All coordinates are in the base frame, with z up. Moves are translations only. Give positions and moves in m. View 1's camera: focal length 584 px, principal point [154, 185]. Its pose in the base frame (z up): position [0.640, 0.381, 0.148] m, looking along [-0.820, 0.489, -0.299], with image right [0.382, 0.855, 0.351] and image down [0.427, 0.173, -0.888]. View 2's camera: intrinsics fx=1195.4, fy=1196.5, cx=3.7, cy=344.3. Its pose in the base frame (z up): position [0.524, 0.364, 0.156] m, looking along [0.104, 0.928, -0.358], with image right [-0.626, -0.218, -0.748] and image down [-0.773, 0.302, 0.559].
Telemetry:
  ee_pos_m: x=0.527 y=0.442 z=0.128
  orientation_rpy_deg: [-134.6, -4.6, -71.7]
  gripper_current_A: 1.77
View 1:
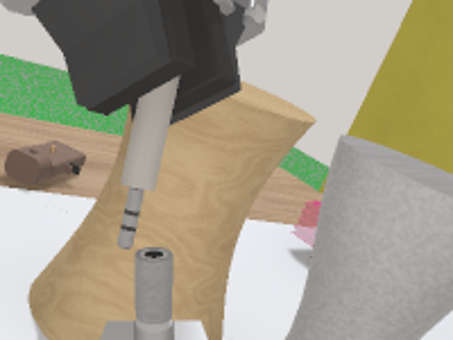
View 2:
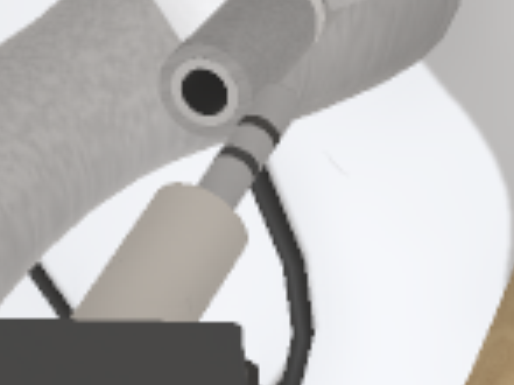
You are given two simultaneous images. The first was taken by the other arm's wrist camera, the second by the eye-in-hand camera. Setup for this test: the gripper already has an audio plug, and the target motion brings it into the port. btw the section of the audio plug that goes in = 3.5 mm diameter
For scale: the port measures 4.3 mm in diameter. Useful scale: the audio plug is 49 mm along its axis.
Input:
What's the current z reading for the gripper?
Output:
0.128

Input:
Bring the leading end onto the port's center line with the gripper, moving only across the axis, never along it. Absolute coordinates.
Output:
x=0.532 y=0.447 z=0.130

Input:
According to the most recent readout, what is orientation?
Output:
[-134.6, -4.6, -71.7]
